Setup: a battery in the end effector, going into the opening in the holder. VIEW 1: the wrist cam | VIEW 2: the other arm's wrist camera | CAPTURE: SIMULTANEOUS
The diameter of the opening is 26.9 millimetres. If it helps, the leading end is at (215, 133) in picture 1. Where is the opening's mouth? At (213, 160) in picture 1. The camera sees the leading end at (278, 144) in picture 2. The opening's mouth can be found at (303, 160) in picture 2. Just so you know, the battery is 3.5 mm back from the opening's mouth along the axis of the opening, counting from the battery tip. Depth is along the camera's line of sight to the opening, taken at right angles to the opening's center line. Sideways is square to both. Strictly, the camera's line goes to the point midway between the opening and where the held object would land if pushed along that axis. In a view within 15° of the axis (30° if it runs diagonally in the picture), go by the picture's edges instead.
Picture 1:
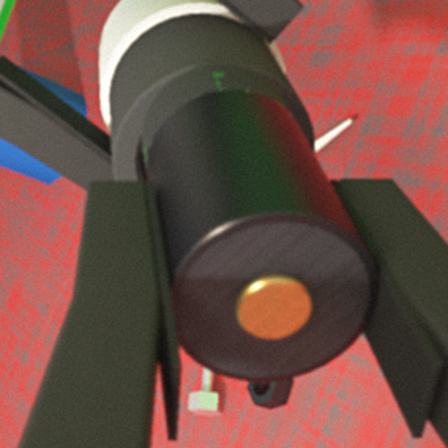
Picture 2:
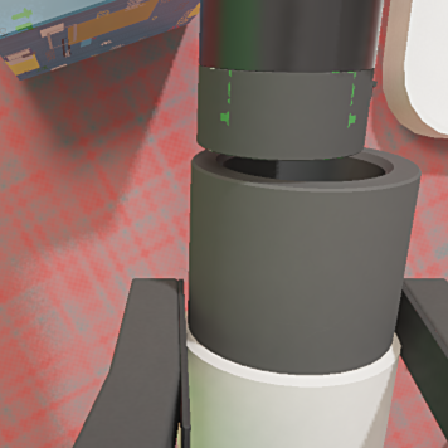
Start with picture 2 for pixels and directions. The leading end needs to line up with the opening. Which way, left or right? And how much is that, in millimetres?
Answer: 4 mm right

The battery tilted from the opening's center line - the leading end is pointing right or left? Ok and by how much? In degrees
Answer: 0°

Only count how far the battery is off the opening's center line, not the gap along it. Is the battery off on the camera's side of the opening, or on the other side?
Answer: the camera's side
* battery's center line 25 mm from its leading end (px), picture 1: (238, 203)
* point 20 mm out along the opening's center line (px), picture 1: (230, 215)
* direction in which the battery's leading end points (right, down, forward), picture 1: [-0.01, -0.51, 0.86]
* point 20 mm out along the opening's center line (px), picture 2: (315, 31)
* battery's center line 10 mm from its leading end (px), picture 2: (283, 78)
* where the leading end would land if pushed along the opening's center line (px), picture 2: (277, 167)
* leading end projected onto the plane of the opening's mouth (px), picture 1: (212, 125)
